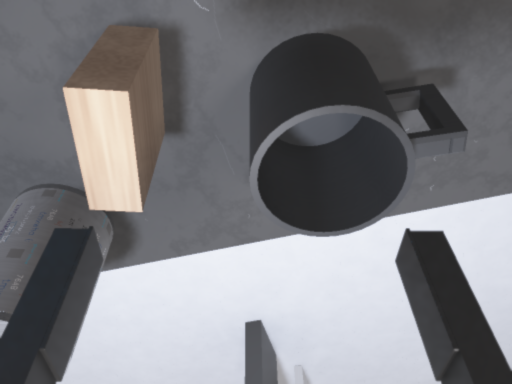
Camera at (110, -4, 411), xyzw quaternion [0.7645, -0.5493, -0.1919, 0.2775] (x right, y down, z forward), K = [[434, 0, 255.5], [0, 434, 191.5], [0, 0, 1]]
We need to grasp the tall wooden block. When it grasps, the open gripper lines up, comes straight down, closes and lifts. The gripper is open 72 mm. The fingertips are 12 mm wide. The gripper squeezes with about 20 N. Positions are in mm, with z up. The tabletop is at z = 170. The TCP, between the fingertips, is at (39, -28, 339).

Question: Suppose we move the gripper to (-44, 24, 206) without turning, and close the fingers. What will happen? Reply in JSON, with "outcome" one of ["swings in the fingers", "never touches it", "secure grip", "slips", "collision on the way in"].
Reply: {"outcome": "secure grip"}

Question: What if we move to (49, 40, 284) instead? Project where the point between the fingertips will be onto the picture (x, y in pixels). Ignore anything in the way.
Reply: (39, 32)

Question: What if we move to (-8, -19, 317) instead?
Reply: (183, 281)

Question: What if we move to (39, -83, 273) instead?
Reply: (386, 150)

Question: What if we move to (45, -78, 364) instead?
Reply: (488, 362)
